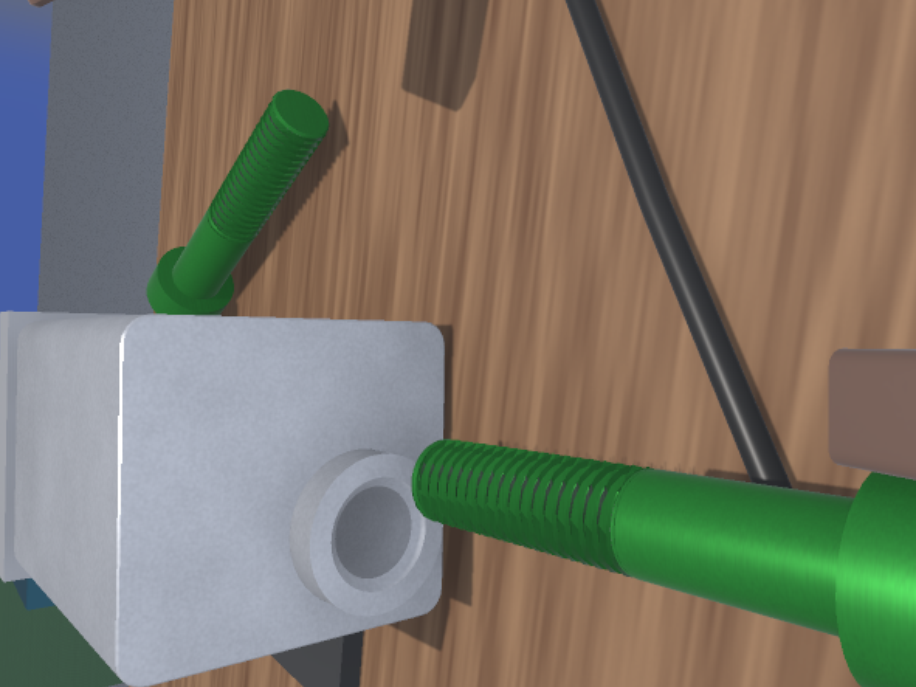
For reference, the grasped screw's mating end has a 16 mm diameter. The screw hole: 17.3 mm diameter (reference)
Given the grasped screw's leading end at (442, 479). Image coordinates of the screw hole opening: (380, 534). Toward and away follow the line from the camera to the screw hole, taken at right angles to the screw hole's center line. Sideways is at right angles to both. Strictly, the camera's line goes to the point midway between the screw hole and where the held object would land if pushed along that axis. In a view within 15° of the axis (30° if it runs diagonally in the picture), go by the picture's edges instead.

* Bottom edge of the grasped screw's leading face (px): (432, 518)
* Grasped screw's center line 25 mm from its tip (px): (538, 500)
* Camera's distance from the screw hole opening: 15.3 cm
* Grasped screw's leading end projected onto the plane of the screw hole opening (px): (419, 474)
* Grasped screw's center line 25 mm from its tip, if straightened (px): (538, 502)

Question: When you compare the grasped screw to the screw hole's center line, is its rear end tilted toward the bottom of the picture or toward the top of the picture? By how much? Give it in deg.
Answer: 1° up

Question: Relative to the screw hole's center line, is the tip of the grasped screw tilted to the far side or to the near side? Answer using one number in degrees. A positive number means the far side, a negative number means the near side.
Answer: 0

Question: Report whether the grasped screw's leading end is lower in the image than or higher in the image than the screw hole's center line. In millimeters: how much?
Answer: 13 mm higher

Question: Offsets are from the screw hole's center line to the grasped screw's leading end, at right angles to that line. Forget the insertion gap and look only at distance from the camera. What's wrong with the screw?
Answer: Too far from the camera.
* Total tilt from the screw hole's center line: 1°
